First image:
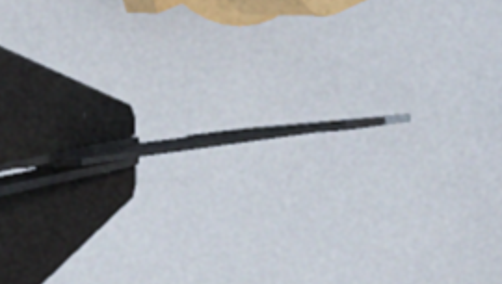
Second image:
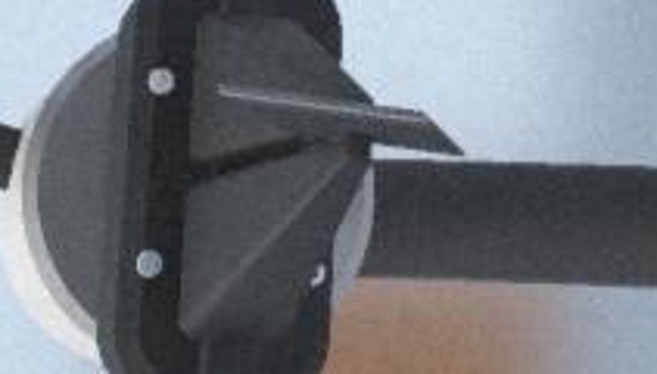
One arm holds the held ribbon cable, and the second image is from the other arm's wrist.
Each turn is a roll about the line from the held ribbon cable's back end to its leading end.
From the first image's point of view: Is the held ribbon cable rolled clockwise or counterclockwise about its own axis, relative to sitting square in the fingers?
Counterclockwise
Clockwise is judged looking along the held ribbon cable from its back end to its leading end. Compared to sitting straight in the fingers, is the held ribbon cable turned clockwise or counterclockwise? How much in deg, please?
6° counterclockwise
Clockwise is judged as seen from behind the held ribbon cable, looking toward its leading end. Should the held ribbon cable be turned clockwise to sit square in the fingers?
Yes
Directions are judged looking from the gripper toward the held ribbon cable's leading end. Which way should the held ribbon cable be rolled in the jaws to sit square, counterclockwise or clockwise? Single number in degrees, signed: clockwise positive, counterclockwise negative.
+6
